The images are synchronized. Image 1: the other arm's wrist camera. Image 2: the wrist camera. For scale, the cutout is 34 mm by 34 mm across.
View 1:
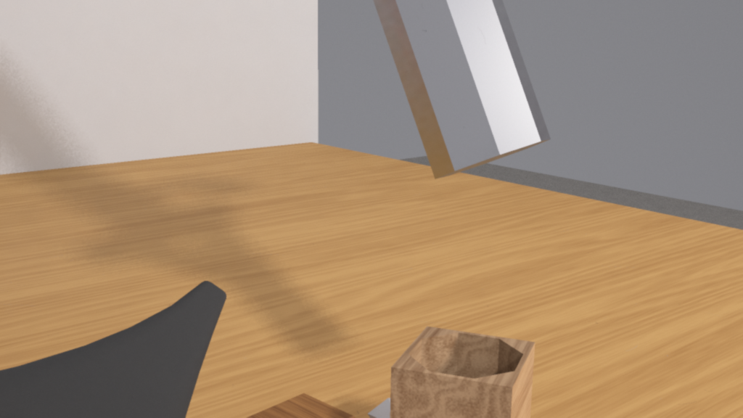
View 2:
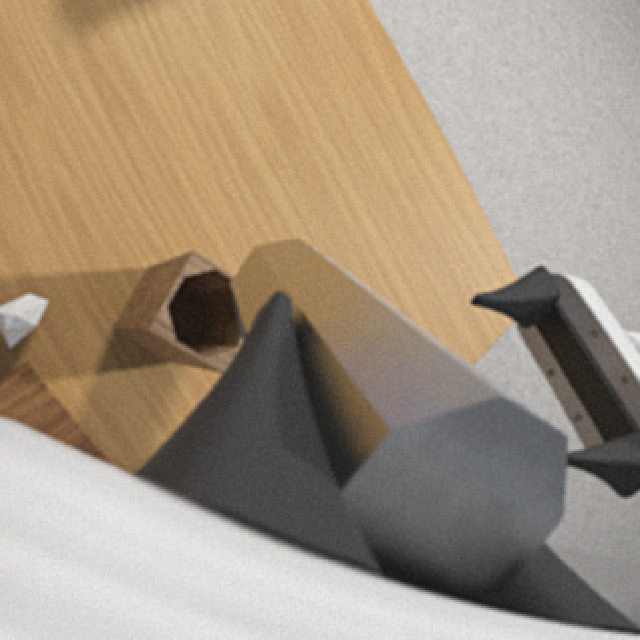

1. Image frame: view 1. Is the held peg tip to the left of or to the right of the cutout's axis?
Right
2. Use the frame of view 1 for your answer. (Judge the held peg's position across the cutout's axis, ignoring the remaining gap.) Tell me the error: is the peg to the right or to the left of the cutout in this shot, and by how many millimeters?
To the right, 5.4 millimeters
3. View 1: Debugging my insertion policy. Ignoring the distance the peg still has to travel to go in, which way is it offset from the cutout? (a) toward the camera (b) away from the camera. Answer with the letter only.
a
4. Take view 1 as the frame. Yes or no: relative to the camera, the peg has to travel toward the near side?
No
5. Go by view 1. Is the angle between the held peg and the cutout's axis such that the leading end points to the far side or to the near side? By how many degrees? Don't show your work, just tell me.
Near side, 11°
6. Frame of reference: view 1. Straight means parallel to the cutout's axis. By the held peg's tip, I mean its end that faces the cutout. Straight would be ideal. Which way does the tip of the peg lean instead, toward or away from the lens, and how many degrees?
Toward the lens, 11°
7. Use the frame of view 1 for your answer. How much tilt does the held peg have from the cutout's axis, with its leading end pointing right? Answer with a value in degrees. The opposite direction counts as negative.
22
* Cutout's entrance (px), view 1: [466, 354]
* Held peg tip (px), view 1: [492, 159]
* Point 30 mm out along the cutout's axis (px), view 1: [469, 263]
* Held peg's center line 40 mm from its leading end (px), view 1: [448, 32]
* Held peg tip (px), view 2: [286, 293]
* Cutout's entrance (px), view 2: [210, 313]
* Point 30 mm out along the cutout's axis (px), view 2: [238, 311]
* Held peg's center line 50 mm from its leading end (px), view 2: [323, 345]
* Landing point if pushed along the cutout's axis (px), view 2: [216, 301]
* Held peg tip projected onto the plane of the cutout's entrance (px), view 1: [483, 356]
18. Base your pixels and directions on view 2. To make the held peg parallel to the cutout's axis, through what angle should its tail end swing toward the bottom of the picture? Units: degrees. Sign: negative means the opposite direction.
-16
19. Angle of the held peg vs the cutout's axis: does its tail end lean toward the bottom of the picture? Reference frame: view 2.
Yes
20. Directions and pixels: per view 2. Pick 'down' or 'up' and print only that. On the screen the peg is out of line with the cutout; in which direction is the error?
up
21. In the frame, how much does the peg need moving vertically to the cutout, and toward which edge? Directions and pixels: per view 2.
4.6 mm, toward the bottom edge
